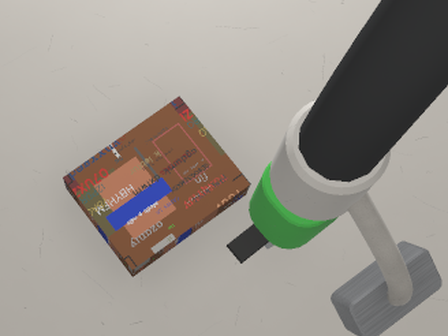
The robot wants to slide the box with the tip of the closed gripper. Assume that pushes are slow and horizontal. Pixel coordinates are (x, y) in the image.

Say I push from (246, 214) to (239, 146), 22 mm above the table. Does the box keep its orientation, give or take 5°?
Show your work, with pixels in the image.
In the image, it goes mostly up.
The center of mass is at (156, 186).
The push's line passes right of the center of mass.
Pushing up, right of the center of mass, turns it counterclockwise.
Answer: No.
